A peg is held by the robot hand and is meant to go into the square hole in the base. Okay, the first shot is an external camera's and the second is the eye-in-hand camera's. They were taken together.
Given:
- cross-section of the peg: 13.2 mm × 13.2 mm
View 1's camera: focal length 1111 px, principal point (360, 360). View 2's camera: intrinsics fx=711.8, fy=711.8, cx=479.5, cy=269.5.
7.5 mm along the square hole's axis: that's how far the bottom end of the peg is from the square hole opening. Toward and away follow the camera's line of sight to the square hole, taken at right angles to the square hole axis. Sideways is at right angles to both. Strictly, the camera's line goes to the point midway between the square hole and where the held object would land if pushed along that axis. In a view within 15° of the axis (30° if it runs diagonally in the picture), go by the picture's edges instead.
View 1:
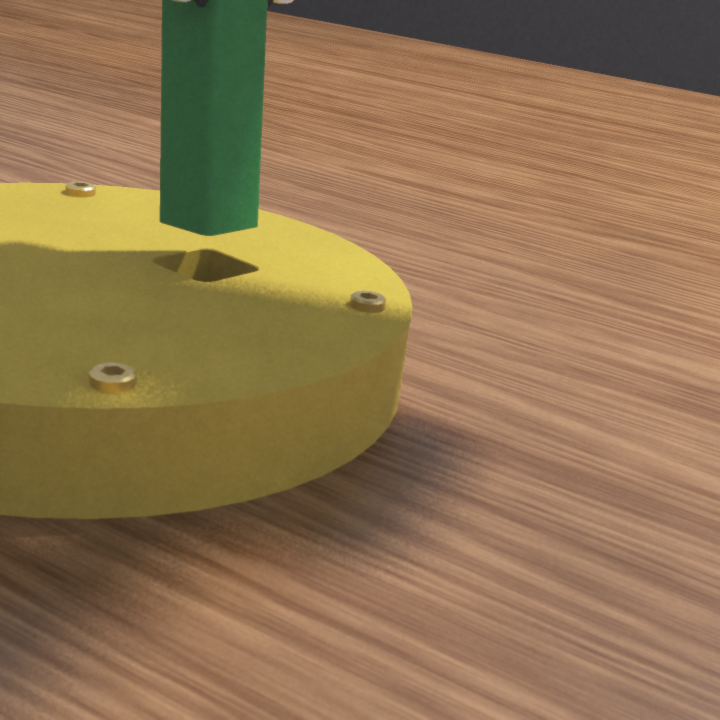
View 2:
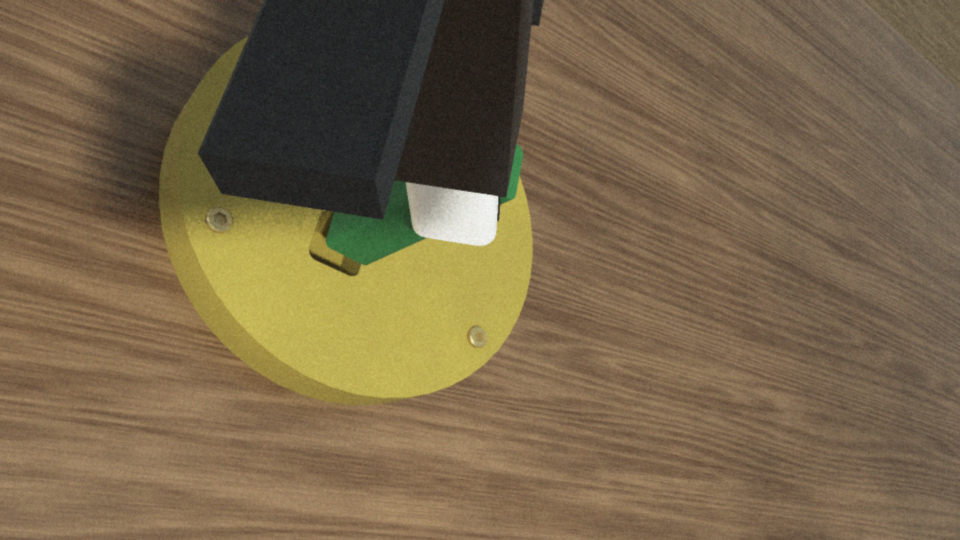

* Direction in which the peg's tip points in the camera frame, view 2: [-0.65, 0.24, 0.72]
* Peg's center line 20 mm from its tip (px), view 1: (212, 108)
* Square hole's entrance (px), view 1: (205, 264)
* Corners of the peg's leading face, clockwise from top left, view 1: (155, 221), (210, 211), (262, 226), (207, 237)
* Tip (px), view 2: (353, 234)
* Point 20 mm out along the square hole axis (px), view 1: (213, 153)
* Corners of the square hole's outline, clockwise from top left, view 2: (323, 207), (370, 231), (357, 278), (307, 255)
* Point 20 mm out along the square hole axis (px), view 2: (378, 219)
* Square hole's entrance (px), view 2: (340, 243)

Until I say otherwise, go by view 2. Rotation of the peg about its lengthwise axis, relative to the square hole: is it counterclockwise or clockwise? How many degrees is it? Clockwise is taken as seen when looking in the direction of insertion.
0°

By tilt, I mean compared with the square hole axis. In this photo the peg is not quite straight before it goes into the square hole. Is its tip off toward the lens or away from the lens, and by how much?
Toward the lens, 2°

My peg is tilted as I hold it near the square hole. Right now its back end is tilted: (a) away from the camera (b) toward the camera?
a
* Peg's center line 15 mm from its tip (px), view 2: (385, 217)
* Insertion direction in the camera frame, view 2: [-0.60, 0.26, 0.75]
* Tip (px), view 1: (209, 223)

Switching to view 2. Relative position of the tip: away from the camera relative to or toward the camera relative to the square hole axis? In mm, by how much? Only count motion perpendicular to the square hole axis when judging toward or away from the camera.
0 mm
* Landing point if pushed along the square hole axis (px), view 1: (206, 264)

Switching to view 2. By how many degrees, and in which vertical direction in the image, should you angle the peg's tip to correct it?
3° down
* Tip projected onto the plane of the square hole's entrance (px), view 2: (339, 242)

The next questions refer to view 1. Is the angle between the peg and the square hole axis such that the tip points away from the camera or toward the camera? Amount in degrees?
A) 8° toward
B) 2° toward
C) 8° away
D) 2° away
B

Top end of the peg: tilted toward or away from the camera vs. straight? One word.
away
